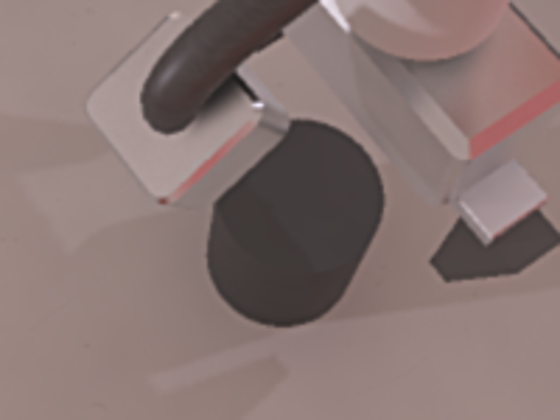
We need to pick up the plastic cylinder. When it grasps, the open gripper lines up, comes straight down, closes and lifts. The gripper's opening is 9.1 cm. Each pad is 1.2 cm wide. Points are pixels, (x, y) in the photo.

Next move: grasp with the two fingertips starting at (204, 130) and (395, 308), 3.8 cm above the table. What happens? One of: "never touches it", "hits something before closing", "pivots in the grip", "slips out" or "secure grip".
secure grip
